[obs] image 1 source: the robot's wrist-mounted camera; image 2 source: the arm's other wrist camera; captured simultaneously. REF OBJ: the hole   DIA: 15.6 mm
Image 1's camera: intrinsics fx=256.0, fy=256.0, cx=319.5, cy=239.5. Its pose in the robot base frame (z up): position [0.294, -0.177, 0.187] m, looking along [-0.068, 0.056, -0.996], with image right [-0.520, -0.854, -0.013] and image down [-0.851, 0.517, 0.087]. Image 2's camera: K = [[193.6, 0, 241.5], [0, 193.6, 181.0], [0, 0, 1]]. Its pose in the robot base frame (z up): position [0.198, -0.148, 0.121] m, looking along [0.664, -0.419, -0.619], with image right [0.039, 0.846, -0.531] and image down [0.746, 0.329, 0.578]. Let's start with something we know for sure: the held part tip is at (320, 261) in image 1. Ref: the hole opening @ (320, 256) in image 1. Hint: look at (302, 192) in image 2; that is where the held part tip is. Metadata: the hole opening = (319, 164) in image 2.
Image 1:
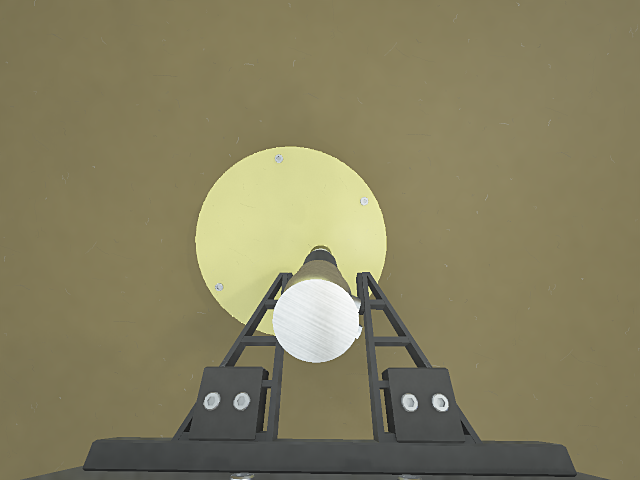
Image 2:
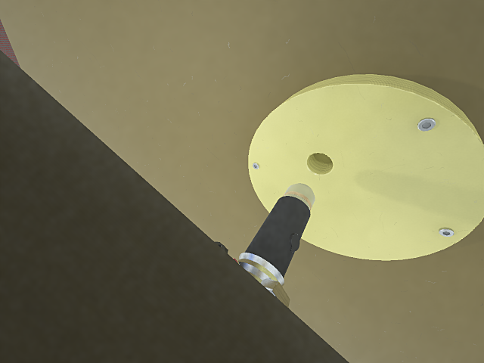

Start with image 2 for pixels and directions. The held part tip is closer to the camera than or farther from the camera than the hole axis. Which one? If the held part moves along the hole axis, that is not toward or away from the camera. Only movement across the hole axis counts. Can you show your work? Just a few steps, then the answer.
Tip at (302, 192), hole at (319, 164)
Gap along the axis ≈ 27.2 mm
Pushed straight in, it lands at (316, 165)
Its miss has a component of 2.0 px farther from the camera
Scale that way ≈ 1.35 px/mm
Offset = 2.0 / 1.35 = 1.5 mm
So: farther
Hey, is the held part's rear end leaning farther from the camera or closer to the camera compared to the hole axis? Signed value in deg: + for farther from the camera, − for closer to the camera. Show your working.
Tip at (302, 192)
50 mm back along its center line: (258, 273)
If it were straight, that would be at (257, 273)
The difference has a component of 0.7 px closer to the camera
At about 0.99 px/mm, that's 0.7 / 0.99 = 0.7 mm
Its rear end leans asin(0.7 / 50) = 1° that way, so its tip points farther from the camera
So: -1
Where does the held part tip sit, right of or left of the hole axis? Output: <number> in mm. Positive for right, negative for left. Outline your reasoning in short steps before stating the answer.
Tip at (302, 192), hole at (319, 164)
Gap along the axis ≈ 27.2 mm
Pushed straight in, it lands at (316, 165)
Its miss has a component of 1.5 px left
Scale that way ≈ 1.68 px/mm
Offset = 1.5 / 1.68 = 0.9 mm
So: -0.9
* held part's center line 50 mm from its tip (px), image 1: (318, 285)
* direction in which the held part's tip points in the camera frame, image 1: [0.02, -0.10, 0.99]
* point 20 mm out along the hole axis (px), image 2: (308, 183)
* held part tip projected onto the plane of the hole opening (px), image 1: (321, 254)
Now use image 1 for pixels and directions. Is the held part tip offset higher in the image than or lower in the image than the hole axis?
higher
